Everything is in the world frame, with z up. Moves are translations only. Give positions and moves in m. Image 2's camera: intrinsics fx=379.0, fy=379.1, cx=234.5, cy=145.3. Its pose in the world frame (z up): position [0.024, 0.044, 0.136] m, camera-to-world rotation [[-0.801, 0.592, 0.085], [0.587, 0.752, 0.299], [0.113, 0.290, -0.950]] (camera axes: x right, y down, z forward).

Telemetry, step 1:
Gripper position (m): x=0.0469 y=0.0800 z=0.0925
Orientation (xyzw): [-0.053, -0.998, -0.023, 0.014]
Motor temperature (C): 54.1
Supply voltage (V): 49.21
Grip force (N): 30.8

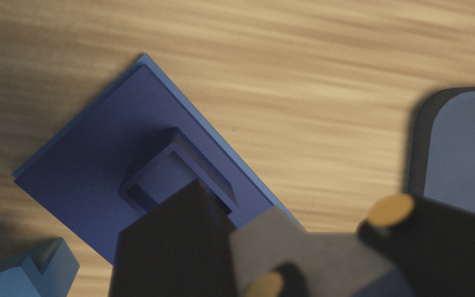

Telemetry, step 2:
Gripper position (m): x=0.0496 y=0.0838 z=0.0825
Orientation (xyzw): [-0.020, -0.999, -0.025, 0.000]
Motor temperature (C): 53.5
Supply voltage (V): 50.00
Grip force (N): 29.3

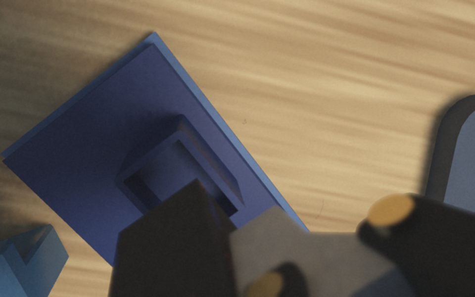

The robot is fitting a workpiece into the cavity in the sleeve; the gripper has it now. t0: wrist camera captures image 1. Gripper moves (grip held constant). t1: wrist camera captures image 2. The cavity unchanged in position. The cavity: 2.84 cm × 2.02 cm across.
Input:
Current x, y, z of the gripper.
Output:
x=0.0496 y=0.0838 z=0.0825
